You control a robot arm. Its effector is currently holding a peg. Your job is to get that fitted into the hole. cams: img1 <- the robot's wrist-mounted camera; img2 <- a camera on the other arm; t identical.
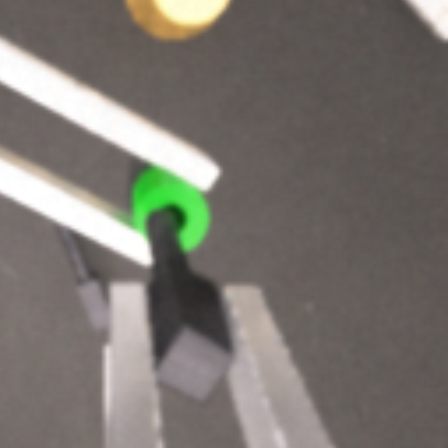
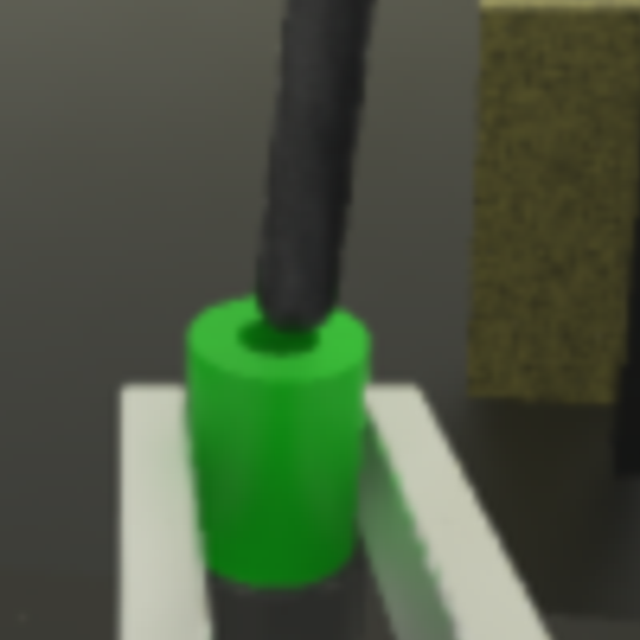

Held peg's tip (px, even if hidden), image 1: (158, 217)
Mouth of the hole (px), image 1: (171, 219)
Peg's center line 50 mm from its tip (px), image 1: (183, 324)
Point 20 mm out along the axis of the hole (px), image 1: (178, 245)
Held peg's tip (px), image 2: (291, 332)
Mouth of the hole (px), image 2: (278, 337)
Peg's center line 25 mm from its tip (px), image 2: (324, 56)
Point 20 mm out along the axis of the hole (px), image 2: (287, 130)
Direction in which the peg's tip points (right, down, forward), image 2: [-0.07, 0.94, 0.33]
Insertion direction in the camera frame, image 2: [0.00, 0.91, 0.42]
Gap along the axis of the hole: 2.2 mm
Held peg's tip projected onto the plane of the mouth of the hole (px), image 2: (290, 354)
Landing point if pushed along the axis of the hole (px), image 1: (157, 215)
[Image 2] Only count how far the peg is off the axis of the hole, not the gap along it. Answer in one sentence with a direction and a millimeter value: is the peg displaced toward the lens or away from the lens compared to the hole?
It is displaced 3.2 mm toward the lens.
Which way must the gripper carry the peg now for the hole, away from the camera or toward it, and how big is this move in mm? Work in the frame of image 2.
Away from the camera, 3.2 mm.
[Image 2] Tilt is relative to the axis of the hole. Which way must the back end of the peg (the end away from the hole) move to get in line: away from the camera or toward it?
Toward it
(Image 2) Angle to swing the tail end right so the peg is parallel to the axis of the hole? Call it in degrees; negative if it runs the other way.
-4
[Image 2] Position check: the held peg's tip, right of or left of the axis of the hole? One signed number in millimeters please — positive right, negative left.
1.1
